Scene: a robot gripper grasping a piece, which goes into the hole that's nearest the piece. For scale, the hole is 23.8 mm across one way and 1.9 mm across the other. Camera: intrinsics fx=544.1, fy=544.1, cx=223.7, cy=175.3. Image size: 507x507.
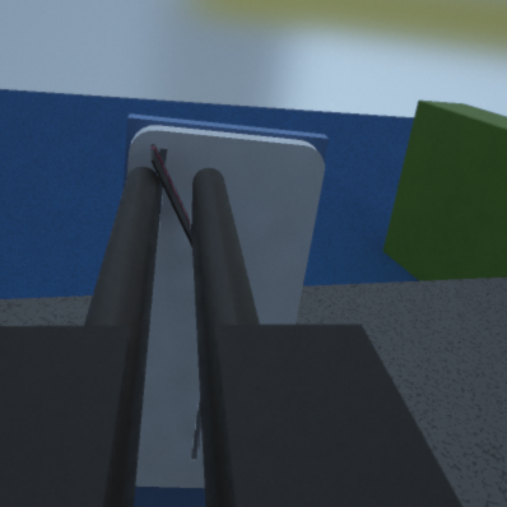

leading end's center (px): (170, 181)
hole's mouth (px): (159, 189)
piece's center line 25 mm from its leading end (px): (172, 201)
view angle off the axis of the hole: 20°
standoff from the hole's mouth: 1.3 mm
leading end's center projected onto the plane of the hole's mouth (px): (170, 179)
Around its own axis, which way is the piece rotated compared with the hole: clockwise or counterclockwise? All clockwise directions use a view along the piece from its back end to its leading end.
counterclockwise
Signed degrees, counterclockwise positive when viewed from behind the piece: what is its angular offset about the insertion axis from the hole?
+30
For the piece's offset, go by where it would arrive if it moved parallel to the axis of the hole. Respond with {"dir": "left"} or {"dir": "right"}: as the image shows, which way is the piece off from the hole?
{"dir": "right"}
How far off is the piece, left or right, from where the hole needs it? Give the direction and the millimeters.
2.9 mm right
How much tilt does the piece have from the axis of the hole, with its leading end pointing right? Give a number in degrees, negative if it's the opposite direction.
-2
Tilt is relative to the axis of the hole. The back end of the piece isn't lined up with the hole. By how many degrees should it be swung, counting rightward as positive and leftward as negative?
-2°
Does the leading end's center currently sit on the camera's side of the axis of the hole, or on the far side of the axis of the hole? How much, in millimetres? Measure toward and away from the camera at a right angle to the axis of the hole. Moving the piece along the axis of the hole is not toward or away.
camera's side, 3.4 mm
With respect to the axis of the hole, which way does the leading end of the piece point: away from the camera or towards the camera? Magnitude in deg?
away, 8°
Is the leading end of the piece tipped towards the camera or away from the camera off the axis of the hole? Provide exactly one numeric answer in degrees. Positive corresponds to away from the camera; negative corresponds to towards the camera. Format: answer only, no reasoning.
8
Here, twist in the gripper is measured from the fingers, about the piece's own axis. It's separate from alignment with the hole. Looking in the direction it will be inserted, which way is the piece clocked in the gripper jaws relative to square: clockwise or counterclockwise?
Counterclockwise
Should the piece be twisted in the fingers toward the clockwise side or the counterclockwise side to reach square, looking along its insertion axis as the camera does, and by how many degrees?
the clockwise side, 26 degrees
